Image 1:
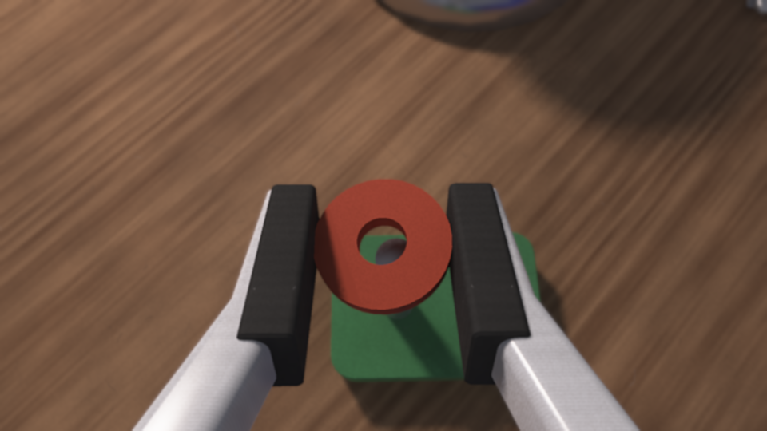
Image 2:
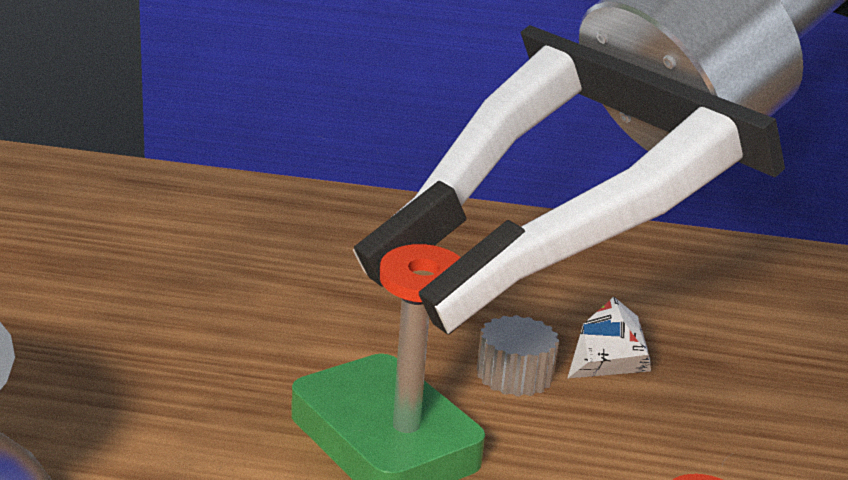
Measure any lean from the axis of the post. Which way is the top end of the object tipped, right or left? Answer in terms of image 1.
It's tipped left.

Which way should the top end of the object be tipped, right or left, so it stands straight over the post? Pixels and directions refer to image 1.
It should be tipped right.

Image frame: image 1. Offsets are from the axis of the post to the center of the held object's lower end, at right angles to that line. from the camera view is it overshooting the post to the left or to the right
to the left

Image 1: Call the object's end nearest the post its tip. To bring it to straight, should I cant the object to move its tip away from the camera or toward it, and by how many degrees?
Tip away from the camera, 3°

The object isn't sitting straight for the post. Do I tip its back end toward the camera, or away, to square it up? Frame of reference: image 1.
Toward
